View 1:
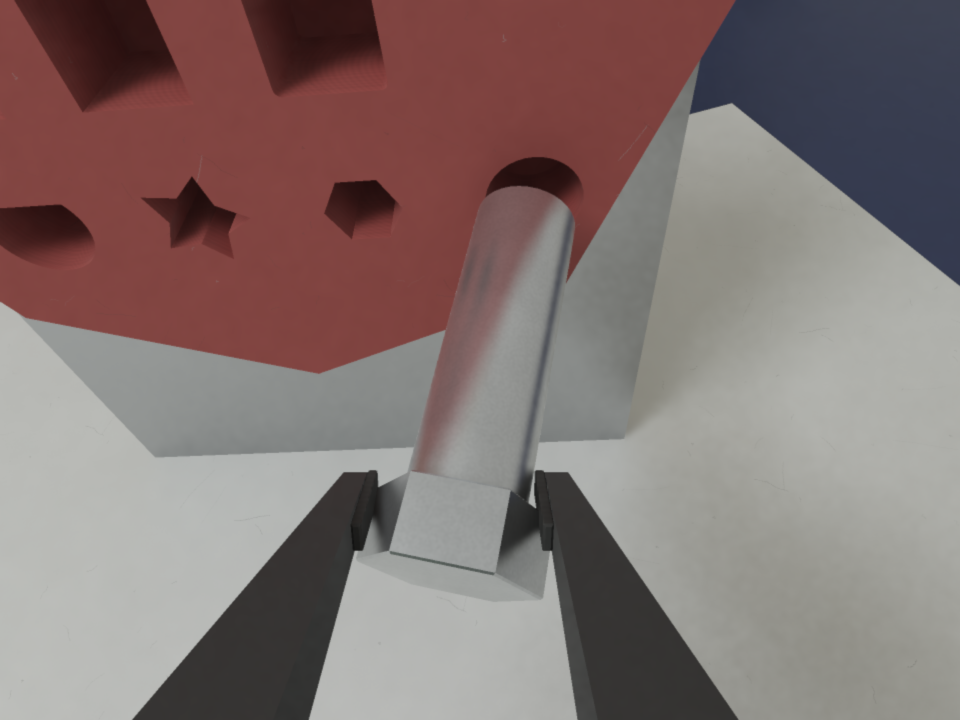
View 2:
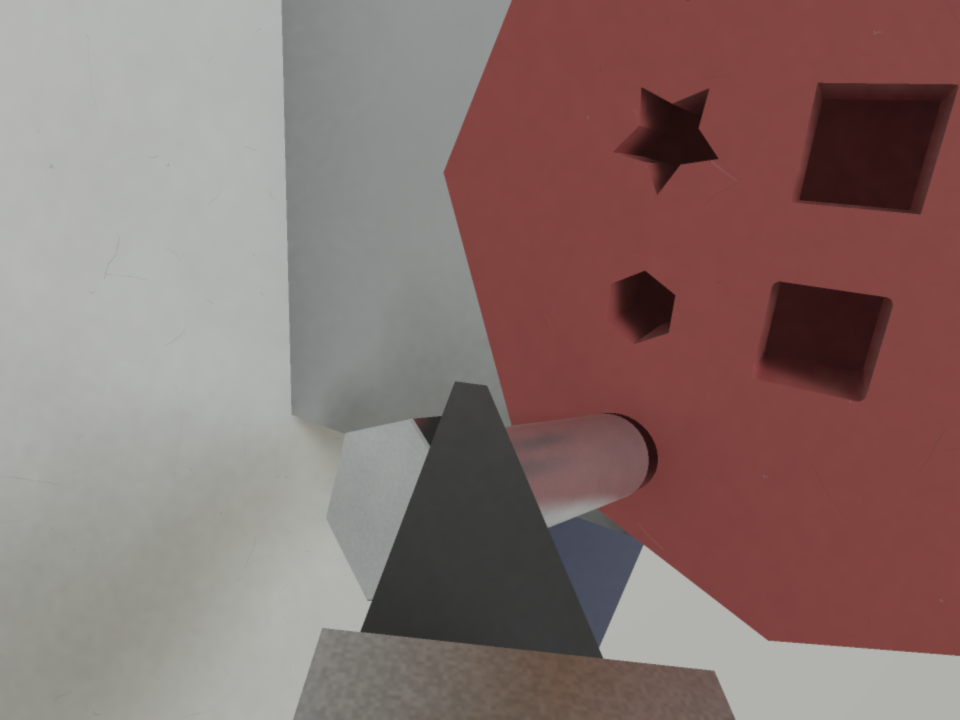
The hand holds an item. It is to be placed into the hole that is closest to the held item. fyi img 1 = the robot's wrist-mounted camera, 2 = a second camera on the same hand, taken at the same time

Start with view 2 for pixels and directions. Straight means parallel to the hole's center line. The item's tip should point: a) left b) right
a
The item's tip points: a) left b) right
b
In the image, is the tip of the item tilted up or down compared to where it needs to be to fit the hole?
down
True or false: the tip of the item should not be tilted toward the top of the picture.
False
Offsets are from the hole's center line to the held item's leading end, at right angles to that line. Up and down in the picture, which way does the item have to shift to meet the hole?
Down
